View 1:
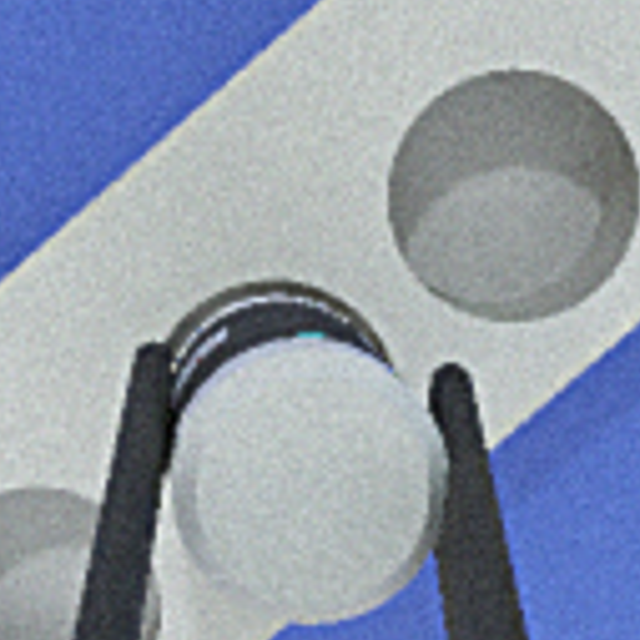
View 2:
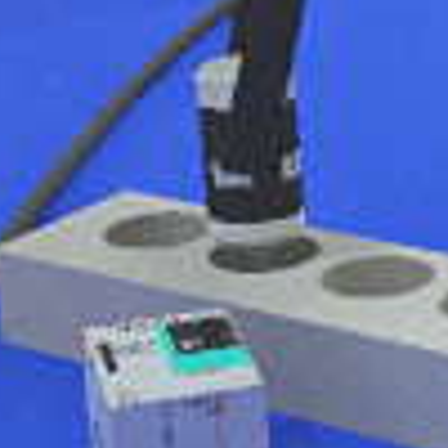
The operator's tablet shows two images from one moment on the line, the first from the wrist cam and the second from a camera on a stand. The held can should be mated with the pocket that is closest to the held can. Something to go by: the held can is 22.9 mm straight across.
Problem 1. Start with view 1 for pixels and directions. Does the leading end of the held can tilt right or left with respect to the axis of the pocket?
left
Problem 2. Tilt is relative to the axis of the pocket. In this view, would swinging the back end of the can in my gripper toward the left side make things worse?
No
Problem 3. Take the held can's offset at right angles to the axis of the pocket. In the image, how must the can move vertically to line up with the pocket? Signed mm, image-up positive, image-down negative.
-1.1 mm
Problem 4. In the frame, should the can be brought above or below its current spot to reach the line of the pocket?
Below
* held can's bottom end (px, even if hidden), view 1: [274, 401]
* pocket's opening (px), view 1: [273, 405]
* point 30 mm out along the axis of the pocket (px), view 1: [275, 461]
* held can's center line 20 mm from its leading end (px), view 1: [290, 439]
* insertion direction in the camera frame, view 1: [0.00, -0.08, 1.00]
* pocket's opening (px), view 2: [263, 252]
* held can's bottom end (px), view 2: [258, 236]
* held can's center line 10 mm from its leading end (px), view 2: [254, 195]
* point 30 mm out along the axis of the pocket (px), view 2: [254, 132]
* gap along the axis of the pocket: 0.0043 m
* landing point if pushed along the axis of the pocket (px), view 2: [259, 253]
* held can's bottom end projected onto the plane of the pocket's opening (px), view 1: [274, 395]
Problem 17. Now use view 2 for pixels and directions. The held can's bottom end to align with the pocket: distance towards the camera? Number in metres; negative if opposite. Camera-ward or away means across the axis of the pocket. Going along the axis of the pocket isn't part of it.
0.0000
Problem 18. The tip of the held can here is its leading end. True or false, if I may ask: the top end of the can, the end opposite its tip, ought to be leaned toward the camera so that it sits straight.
True
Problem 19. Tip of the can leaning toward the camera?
Yes
